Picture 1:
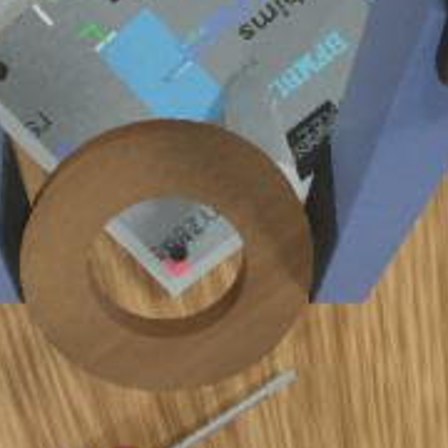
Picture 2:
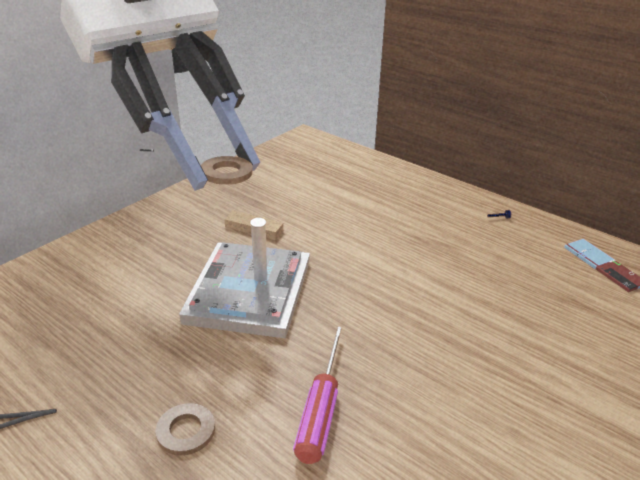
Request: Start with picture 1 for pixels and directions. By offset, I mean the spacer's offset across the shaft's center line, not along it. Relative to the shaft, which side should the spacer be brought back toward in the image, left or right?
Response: Right

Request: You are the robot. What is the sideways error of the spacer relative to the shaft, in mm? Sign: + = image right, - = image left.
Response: -18 mm

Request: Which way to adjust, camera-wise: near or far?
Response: Far.

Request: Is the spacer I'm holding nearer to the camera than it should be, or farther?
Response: It's nearer than it should be.

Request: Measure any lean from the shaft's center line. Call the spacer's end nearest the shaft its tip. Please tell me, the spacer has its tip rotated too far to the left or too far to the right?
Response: Too far to the left.
